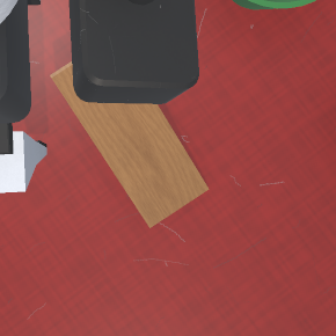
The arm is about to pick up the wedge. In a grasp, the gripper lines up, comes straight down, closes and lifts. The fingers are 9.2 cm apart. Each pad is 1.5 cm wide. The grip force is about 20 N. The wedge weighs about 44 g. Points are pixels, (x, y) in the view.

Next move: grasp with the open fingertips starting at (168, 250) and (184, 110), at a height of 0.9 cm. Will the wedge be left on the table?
Yes
